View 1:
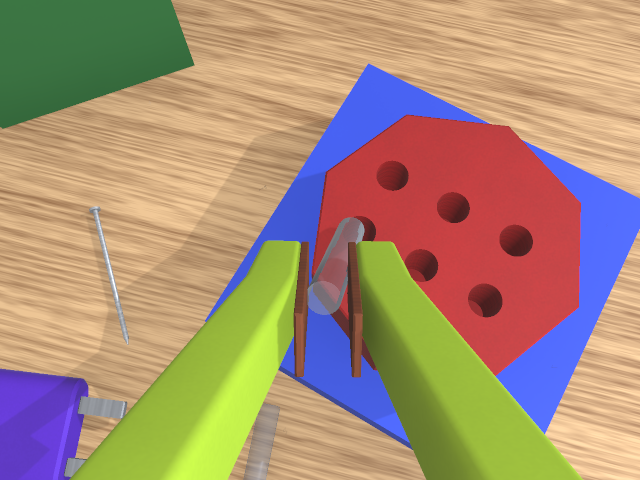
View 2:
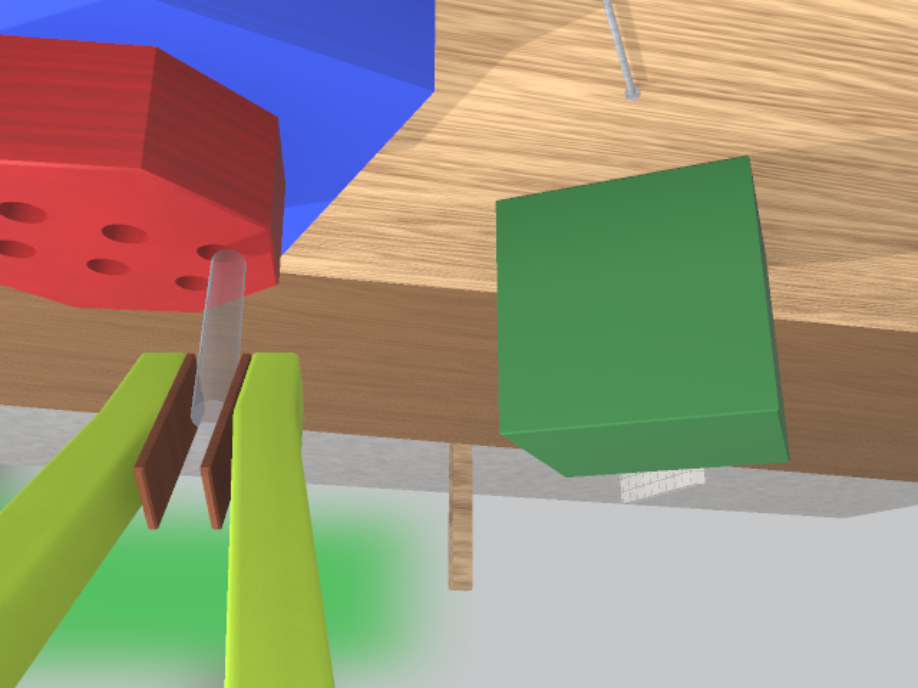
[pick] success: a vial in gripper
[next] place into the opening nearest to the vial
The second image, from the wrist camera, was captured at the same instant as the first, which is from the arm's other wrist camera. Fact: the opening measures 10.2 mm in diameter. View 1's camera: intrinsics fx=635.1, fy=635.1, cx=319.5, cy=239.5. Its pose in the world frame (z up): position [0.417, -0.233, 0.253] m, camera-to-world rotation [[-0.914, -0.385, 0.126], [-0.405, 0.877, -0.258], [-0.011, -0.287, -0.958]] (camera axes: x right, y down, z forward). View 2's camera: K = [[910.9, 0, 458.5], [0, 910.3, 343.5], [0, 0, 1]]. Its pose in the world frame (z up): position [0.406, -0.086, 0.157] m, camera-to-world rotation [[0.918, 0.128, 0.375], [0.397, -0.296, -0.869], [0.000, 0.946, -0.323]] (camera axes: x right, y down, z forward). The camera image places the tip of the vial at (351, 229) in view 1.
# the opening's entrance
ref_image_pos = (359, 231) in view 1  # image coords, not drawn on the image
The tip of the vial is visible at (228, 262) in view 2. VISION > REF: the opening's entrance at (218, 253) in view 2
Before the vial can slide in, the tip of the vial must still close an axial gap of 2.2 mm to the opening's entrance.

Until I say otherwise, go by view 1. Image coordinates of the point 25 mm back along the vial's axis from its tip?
(340, 255)

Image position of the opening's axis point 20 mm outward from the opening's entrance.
(362, 210)

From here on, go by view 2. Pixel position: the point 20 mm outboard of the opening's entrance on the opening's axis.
(211, 332)

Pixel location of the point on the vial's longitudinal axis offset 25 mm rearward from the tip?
(222, 323)

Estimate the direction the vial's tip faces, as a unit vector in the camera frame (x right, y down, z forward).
[-0.15, -0.60, 0.79]

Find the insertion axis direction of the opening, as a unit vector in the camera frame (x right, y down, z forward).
[0.00, -0.95, 0.32]

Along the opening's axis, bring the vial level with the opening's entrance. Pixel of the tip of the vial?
(229, 253)

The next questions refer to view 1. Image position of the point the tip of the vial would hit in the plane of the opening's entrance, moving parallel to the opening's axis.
(351, 231)

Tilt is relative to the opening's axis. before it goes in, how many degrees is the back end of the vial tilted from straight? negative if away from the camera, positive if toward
+35°

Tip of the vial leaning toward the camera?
No

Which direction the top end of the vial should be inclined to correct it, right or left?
It should be inclined to the right.

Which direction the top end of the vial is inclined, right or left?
It is inclined to the left.
